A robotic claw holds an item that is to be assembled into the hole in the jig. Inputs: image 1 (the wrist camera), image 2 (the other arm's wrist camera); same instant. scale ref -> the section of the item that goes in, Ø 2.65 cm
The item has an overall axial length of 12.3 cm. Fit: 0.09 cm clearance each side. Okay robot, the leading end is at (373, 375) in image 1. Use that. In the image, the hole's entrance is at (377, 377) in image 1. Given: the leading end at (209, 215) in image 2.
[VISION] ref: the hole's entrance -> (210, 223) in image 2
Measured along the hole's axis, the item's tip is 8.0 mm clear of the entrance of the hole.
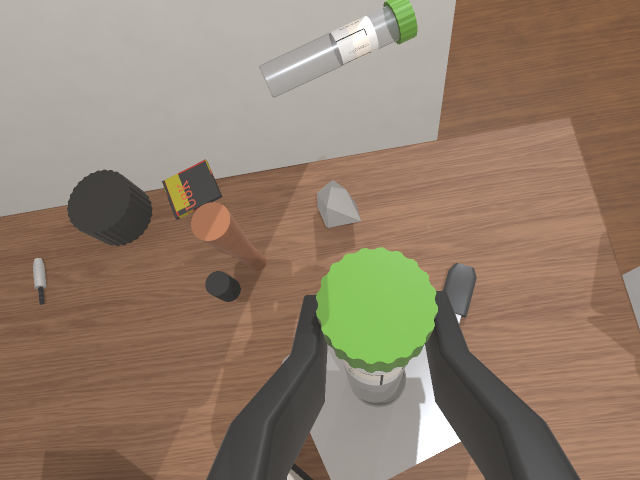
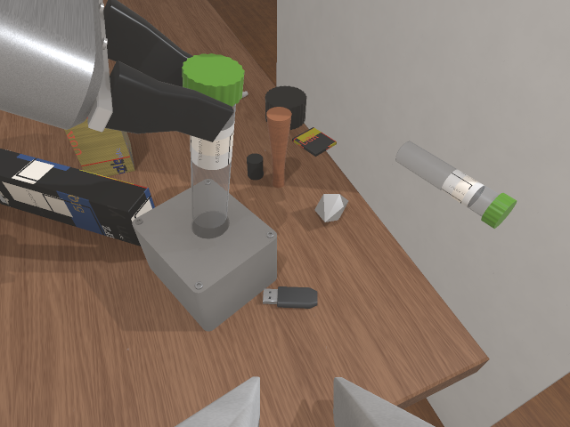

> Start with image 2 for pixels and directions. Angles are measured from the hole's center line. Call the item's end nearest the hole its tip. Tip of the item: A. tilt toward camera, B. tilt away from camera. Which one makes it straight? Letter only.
A
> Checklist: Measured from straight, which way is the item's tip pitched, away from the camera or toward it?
The tip is pitched 4° away from the camera.
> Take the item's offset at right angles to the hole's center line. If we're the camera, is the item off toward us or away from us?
away from us
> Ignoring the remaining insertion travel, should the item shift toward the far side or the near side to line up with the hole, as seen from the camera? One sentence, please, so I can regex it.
It should shift toward the near side.
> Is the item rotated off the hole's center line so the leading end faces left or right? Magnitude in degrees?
8 deg left
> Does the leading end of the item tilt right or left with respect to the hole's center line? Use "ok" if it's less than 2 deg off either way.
left
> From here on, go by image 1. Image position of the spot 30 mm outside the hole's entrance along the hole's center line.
(374, 375)
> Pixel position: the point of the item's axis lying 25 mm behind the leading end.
(374, 366)
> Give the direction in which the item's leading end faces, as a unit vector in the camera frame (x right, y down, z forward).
[0.10, 0.43, 0.90]
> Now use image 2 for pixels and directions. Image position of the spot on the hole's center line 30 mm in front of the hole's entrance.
(205, 196)
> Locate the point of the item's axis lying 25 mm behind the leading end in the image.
(210, 193)
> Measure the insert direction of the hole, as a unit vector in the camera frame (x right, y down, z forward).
[-0.02, 0.67, 0.74]
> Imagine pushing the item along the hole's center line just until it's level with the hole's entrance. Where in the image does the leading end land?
(210, 222)
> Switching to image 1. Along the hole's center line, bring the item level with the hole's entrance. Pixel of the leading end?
(374, 375)
